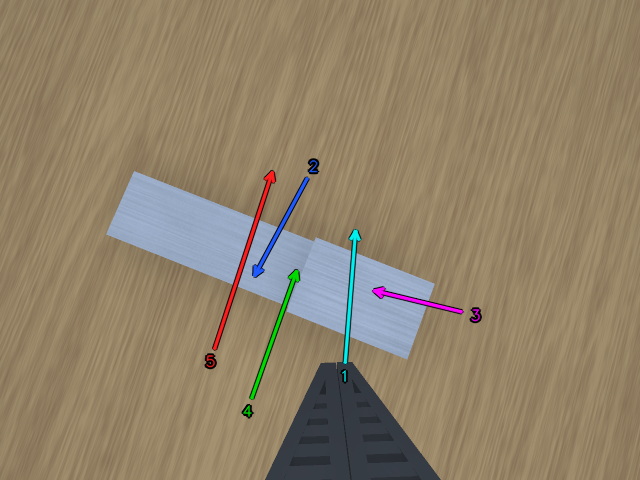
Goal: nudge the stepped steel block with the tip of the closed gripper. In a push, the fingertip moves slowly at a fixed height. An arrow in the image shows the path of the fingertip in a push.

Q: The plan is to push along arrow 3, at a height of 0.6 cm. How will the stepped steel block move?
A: It slides along with almost no turn.
